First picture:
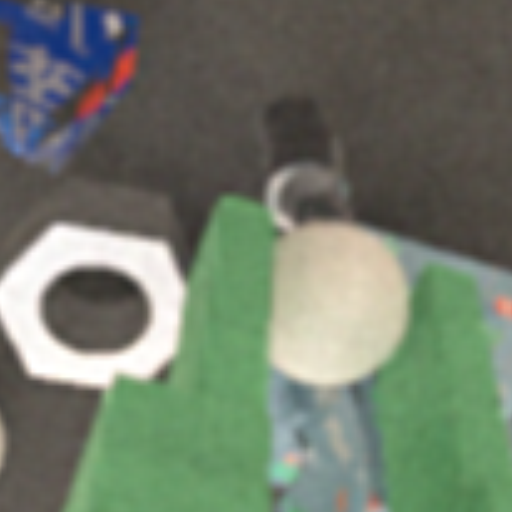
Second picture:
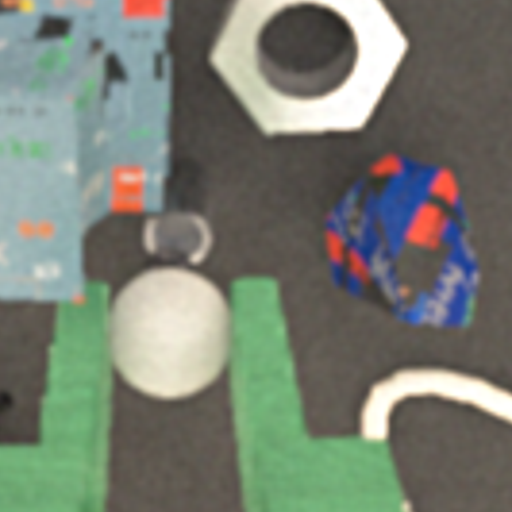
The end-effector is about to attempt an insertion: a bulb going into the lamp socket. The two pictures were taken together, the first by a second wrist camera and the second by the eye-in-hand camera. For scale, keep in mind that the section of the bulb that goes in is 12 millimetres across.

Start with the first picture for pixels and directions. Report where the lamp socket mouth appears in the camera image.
(308, 198)
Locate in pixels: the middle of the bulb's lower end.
(325, 218)
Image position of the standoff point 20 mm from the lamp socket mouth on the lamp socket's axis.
(318, 256)
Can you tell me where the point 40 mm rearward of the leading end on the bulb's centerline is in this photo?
(328, 350)
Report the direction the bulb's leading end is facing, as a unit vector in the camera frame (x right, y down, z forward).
[-0.05, -0.50, 0.87]
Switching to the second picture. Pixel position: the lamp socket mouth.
(177, 238)
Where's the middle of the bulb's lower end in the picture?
(168, 266)
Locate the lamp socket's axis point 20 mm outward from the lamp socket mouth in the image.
(171, 282)
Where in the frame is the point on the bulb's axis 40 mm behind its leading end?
(170, 369)
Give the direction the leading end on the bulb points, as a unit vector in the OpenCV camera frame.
[-0.05, -0.50, 0.87]
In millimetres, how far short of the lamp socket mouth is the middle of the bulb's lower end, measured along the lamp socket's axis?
10 mm
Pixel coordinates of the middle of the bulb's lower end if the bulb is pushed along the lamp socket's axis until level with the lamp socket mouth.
(171, 246)
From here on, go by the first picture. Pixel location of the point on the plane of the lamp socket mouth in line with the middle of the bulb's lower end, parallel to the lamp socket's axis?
(320, 191)
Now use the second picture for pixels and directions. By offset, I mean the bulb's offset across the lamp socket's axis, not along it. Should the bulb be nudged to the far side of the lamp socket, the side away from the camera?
No
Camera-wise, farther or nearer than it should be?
Farther
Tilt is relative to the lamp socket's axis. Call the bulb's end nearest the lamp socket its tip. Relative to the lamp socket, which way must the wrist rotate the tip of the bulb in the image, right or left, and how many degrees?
Right, 4.6 degrees
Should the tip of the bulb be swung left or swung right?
It should be swung right.
